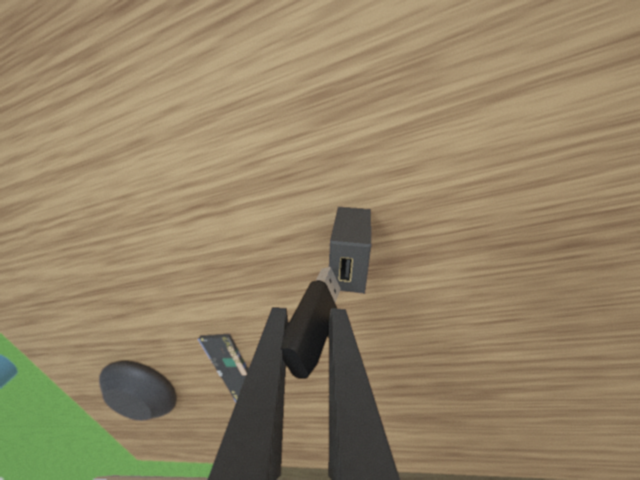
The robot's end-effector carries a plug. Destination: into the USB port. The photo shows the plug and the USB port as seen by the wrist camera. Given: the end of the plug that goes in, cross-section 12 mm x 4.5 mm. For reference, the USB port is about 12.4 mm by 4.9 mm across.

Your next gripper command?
Tilt the plug's tail end 9° right, pivoting on its tip. Twist it 25° clockwise, as seen from its tail end. Move the plug 6 mm right. Then slide it straight in.
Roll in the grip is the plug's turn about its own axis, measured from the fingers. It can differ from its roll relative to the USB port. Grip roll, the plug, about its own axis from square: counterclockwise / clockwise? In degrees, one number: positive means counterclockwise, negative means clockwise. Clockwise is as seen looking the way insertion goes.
26
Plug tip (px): [331, 278]
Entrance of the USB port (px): [345, 269]
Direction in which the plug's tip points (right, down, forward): [0.31, -0.46, 0.83]
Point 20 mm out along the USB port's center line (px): [342, 299]
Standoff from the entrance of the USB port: 8 mm
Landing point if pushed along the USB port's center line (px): [333, 268]
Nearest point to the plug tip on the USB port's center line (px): [344, 280]
